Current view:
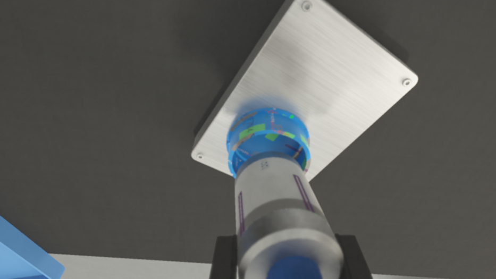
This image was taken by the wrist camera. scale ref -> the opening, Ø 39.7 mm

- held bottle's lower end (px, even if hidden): (268, 180)
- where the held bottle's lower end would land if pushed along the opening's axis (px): (268, 170)
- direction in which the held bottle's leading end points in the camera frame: [-0.10, -0.38, 0.92]
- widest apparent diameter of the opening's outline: 75 px
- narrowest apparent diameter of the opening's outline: 55 px
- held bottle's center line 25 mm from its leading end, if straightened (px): (271, 221)

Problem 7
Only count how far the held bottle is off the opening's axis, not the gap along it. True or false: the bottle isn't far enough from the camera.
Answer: False
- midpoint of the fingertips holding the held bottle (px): (285, 241)

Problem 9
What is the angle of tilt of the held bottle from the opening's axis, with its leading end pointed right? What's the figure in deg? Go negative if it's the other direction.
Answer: -6

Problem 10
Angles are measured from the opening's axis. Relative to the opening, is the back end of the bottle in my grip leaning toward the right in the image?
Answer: Yes
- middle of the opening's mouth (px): (269, 163)
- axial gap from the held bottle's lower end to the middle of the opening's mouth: 0.0069 m

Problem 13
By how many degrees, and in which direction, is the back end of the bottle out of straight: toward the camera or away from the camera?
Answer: 14°, toward the camera

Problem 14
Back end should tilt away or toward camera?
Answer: away
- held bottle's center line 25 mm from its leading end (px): (276, 210)

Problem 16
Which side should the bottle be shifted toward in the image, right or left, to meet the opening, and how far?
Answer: Right, 0.8 mm

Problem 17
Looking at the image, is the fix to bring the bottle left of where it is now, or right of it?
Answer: The fix is to bring it right.
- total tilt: 15°
